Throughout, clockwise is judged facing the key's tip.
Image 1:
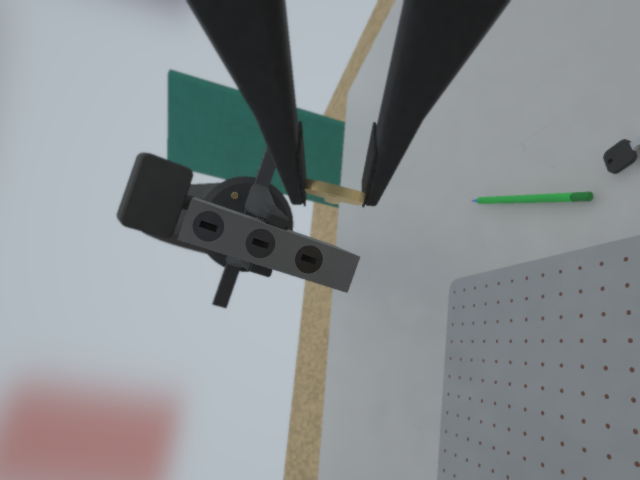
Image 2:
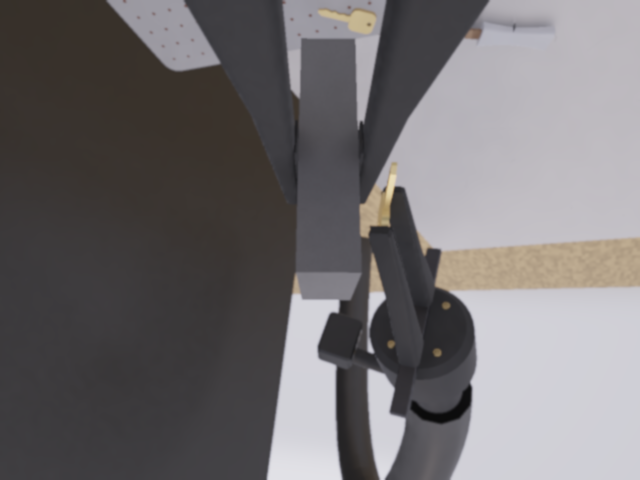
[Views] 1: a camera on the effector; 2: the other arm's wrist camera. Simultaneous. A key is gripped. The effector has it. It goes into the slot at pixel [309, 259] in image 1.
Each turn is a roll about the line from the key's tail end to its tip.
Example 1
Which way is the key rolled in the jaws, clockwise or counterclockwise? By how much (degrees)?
Counterclockwise, 13 degrees

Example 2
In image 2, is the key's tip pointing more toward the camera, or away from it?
Toward
